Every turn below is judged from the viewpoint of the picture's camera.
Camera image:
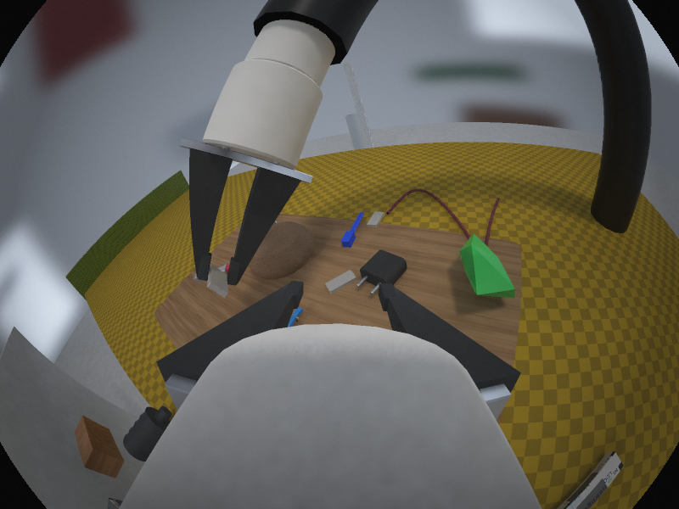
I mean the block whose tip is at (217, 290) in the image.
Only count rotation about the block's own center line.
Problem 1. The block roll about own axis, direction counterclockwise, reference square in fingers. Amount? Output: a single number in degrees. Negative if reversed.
-26
